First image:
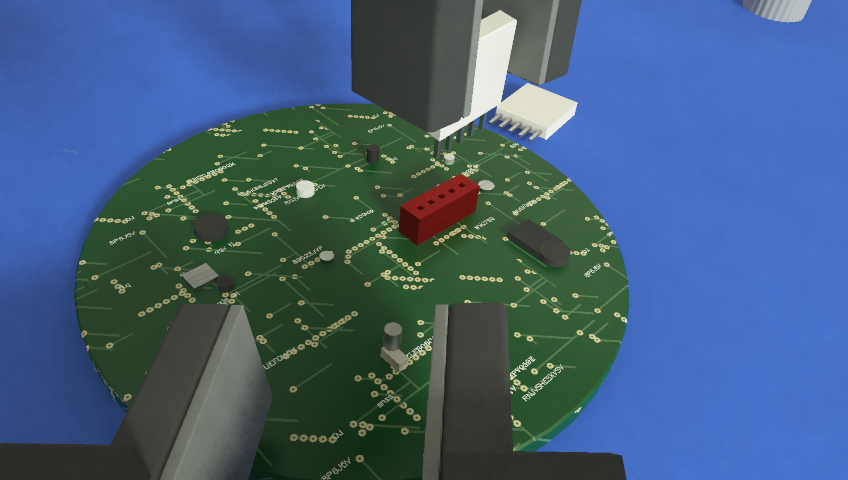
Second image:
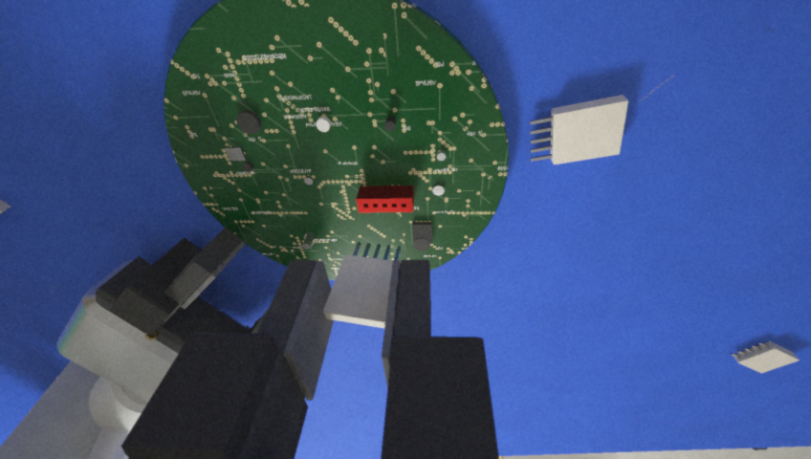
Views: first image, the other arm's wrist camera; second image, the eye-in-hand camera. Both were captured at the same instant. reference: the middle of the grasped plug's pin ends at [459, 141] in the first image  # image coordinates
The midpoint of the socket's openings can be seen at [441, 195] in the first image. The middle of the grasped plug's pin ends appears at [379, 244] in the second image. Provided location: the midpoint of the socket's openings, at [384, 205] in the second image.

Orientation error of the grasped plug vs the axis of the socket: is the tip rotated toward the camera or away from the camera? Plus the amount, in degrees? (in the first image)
Away, 10°
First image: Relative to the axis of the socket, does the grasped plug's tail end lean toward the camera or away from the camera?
Toward
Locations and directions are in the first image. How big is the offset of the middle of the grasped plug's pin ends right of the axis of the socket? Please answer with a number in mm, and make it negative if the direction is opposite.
2.4
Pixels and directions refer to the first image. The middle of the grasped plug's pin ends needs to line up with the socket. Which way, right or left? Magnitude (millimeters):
Left, 2.4 mm
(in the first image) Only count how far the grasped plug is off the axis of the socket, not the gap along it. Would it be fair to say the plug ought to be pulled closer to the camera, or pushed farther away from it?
pushed
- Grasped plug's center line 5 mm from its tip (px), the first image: [461, 124]
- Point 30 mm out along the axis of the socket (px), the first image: [455, 81]
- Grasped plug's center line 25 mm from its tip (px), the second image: [357, 311]
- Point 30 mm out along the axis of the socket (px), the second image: [372, 267]
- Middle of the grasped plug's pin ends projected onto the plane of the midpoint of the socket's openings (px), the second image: [385, 212]
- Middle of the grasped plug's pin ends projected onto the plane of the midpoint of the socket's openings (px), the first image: [450, 202]
